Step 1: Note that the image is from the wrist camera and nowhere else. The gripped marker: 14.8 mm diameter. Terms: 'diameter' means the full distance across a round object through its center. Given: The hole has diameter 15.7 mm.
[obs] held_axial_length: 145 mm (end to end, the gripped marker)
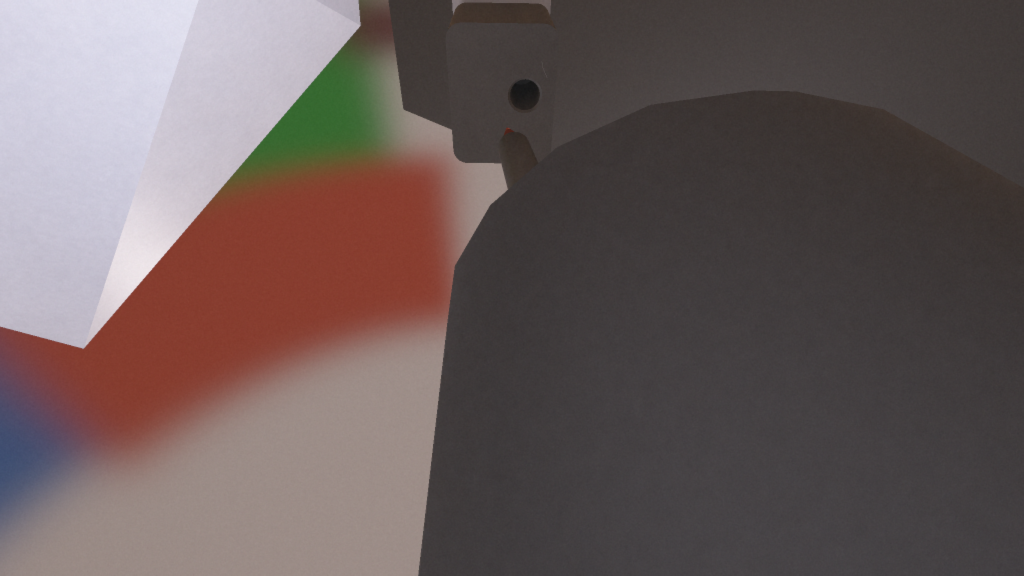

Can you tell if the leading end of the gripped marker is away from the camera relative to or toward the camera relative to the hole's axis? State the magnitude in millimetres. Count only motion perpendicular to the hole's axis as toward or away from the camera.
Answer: 11.4 mm away
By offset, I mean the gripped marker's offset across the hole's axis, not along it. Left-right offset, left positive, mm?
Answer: 10.6 mm
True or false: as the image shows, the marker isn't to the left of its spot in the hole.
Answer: False
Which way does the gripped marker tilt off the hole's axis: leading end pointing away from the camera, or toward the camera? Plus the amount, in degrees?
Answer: 5 degrees away
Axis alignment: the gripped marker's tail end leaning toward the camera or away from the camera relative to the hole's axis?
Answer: toward
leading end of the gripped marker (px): [507, 129]
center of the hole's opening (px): [525, 95]
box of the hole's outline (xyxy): [510, 80, 540, 110]
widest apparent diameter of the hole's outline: 31 px
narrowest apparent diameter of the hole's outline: 30 px
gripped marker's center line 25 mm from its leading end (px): [512, 144]
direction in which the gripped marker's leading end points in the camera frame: [-0.11, -0.57, 0.82]
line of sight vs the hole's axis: 18 degrees
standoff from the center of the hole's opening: 13.0 mm
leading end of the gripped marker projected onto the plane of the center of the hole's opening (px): [506, 119]
